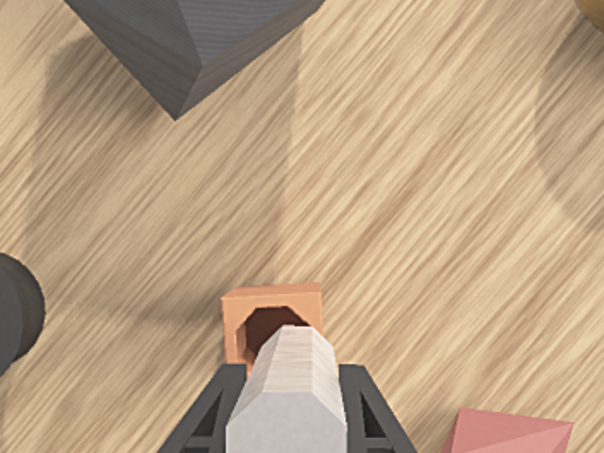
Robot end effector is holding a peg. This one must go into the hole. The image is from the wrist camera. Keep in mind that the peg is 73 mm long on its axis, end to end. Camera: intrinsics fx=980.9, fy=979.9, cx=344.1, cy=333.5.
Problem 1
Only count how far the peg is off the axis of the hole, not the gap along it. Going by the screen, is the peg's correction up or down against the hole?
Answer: The correction is up on the screen.

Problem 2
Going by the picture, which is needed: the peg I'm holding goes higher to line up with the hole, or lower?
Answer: higher

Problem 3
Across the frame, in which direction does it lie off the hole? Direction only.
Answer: right
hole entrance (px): (274, 344)
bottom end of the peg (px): (297, 361)
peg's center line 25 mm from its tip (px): (294, 382)
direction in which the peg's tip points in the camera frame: [-0.03, -0.10, 0.99]

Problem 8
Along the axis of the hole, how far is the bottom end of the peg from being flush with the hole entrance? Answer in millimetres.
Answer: Can't tell exactly from nearly end-on: probably 2 to 23 mm. A look from the side would help.
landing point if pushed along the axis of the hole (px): (298, 350)
